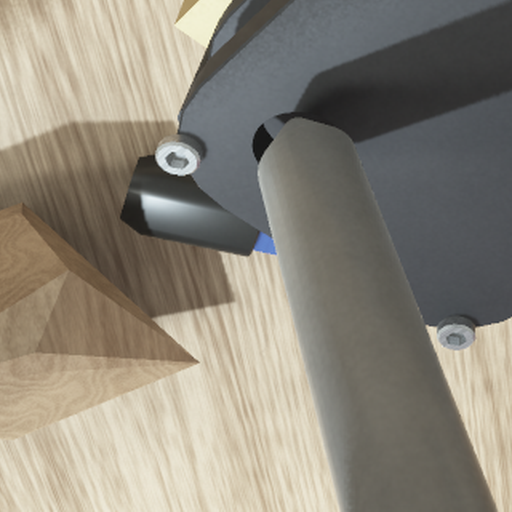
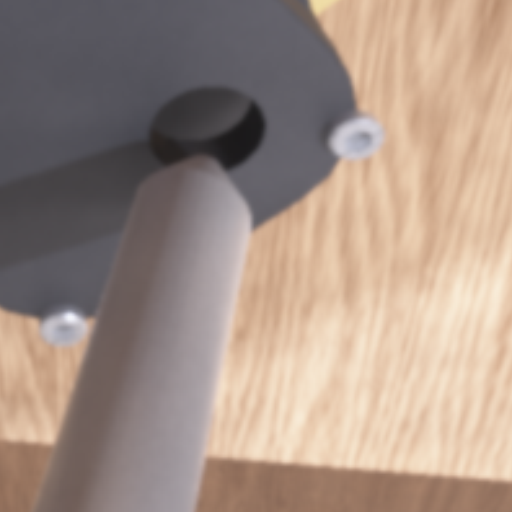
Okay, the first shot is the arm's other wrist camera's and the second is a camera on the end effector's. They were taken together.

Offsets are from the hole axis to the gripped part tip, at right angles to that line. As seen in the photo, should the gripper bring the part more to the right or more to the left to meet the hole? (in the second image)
It should bring it more to the right.
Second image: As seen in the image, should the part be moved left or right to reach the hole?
Right
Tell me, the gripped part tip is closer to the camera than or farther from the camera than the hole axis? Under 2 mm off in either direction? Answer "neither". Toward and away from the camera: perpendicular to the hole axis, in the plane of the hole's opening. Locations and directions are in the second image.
farther
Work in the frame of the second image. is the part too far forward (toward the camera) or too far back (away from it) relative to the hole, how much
too far back, 5 mm
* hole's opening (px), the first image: (301, 149)
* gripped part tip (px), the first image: (296, 128)
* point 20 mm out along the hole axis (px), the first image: (275, 255)
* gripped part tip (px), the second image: (204, 167)
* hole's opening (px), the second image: (206, 132)
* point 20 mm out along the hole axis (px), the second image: (244, 253)
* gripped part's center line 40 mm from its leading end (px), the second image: (132, 436)
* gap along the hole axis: 1 mm
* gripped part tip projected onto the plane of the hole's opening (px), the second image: (202, 162)
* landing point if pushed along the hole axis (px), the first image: (297, 124)
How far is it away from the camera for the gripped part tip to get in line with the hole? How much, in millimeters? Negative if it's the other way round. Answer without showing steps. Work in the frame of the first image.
5
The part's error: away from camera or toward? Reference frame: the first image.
Toward the camera.
